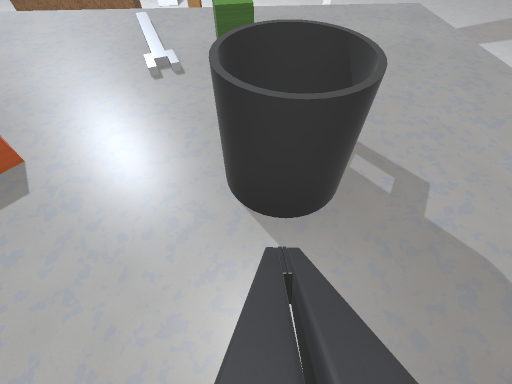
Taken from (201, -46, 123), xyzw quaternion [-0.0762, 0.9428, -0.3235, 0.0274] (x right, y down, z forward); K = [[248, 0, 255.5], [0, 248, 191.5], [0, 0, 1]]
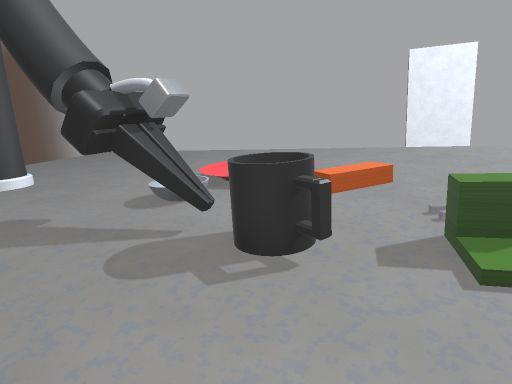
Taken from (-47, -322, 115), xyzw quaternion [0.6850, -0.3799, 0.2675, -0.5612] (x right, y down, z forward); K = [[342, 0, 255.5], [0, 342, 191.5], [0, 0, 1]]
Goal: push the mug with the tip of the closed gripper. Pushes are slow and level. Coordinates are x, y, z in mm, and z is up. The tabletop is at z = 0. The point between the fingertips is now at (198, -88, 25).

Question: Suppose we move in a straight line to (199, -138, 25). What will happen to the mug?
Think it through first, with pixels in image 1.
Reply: The push goes from (281, 259) to (287, 172).
In image 1, it goes mostly up.
The center of mass is at (290, 126). Projected to the push's height, it's at (289, 136).
The push's line passes through the center of mass.
Pushing up, through the center of mass, slides it with almost no turn.
Answer: It slides along with almost no turn.
